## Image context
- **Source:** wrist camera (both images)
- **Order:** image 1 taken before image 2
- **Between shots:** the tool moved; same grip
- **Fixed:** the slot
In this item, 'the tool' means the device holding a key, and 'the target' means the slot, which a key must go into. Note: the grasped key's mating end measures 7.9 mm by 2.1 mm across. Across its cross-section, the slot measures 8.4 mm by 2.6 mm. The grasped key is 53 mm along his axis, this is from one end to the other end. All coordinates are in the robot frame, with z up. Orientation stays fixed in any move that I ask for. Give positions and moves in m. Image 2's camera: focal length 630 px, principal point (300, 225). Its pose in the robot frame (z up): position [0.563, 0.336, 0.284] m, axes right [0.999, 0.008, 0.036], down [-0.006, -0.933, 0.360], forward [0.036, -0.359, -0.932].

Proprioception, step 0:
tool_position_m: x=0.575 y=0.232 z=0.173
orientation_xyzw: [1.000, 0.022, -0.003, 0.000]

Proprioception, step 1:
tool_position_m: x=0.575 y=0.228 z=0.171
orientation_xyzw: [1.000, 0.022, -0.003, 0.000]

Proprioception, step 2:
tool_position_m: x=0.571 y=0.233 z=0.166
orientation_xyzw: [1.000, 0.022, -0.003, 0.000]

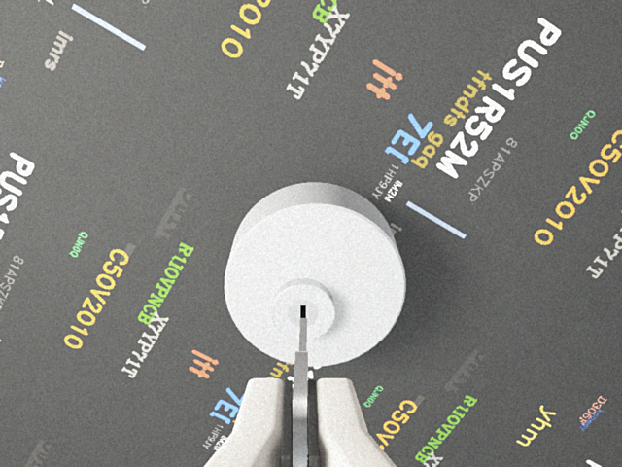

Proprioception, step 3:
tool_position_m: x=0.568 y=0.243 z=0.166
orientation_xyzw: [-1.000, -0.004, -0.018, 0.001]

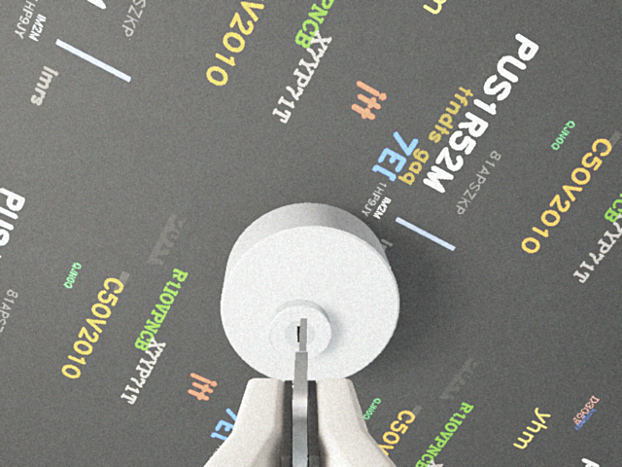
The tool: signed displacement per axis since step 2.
x=-0.003 y=0.010 z=0.000
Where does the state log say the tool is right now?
x=0.568 y=0.243 z=0.166
